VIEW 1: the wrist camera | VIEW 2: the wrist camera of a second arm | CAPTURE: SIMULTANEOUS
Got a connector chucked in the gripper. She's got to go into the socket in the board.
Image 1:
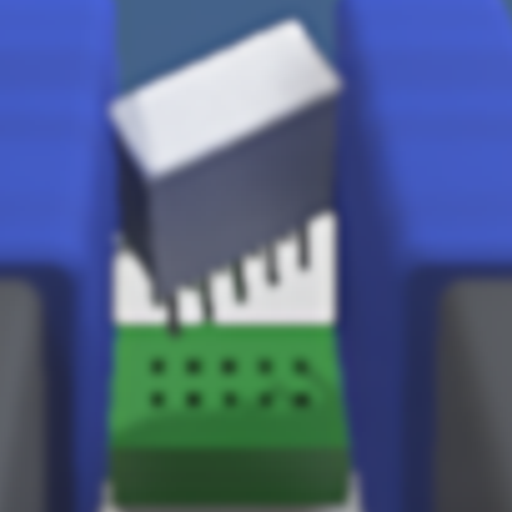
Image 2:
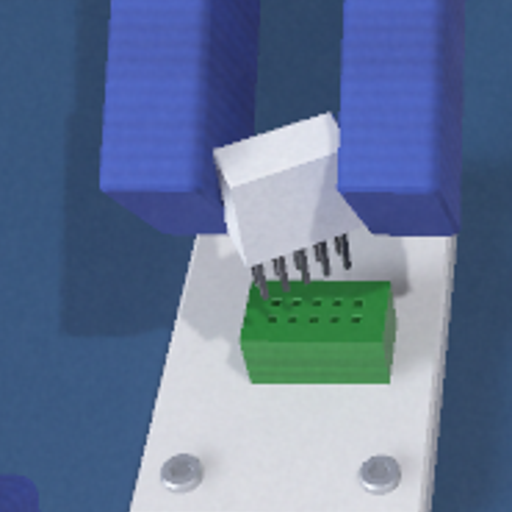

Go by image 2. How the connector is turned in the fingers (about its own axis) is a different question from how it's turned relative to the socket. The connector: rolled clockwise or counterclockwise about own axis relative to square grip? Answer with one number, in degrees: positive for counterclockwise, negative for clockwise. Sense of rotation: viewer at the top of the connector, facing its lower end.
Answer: +28.7
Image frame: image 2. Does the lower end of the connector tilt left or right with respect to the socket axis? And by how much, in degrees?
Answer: Left, 2.0°
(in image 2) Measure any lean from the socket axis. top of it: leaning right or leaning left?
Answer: right
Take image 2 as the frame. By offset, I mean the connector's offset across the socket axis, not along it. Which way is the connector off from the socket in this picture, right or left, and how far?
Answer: Left, 0.6 mm
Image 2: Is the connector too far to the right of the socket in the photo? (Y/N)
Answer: N
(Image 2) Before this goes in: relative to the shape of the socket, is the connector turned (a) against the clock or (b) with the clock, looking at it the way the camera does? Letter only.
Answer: a
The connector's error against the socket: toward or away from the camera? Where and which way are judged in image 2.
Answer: Toward
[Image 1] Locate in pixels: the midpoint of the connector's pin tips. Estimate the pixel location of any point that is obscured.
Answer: (231,286)
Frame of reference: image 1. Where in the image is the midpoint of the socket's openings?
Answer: (229,382)
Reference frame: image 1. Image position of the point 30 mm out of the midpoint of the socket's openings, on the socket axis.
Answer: (235,120)
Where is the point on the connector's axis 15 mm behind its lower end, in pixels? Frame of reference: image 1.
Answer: (225,153)
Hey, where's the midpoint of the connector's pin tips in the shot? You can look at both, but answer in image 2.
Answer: (302,274)
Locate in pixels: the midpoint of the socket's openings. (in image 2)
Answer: (315,310)
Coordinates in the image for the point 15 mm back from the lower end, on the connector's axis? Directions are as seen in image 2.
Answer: (287,185)
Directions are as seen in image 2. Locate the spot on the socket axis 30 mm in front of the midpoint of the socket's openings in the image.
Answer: (277,133)
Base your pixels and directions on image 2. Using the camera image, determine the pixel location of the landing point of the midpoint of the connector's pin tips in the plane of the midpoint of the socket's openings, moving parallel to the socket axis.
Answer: (313,323)
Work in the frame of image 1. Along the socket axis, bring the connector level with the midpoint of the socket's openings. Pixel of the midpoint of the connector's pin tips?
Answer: (229,357)
